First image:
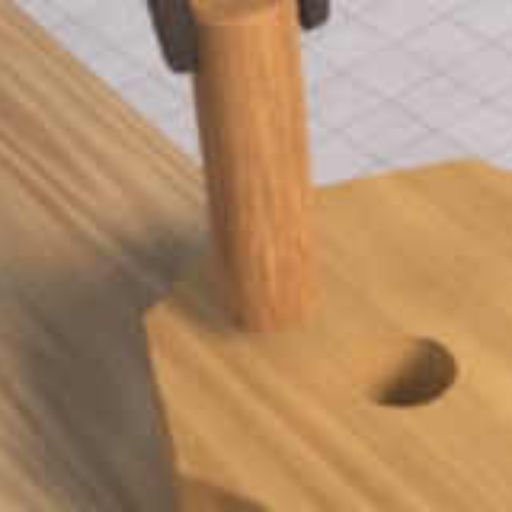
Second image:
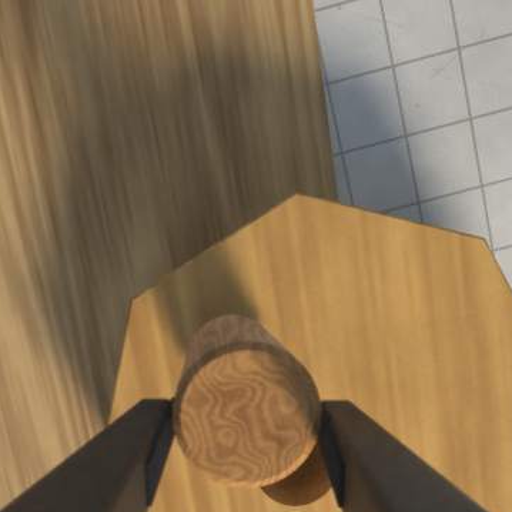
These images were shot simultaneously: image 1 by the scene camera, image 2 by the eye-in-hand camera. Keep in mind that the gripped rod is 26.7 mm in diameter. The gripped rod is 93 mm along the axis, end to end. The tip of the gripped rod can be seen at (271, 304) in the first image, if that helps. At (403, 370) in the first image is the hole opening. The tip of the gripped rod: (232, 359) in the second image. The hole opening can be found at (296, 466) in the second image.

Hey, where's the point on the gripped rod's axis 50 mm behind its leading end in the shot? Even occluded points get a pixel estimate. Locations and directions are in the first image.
(254, 143)
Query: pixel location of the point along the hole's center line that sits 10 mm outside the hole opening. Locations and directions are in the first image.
(401, 341)
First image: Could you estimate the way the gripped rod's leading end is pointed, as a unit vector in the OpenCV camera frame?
[0.07, 0.77, 0.64]
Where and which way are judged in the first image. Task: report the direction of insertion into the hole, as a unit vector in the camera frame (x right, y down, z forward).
[0.07, 0.73, 0.67]
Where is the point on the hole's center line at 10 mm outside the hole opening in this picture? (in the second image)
(299, 475)
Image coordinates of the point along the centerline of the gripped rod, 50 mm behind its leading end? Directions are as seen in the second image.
(238, 383)
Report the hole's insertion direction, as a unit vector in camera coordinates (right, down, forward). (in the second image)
[-0.03, -0.24, 0.97]
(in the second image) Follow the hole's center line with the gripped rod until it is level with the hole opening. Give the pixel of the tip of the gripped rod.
(232, 357)
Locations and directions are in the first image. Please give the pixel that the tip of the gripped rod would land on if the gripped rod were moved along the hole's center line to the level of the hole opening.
(273, 317)
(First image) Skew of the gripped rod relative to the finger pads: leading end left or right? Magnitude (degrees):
left, 3 degrees
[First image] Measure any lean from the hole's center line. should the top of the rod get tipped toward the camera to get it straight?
yes
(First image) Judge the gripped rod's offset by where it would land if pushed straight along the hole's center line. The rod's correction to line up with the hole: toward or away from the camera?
Toward
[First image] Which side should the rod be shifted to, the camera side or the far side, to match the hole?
The camera side, 25.1 mm.
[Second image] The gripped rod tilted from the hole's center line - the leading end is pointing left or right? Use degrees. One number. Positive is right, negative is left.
-1
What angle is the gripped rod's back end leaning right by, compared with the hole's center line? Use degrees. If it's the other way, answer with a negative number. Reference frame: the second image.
+1
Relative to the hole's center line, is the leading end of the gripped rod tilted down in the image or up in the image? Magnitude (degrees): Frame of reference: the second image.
down, 2 degrees
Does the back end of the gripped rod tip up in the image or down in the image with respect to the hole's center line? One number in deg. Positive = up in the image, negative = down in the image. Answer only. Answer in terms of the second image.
+2
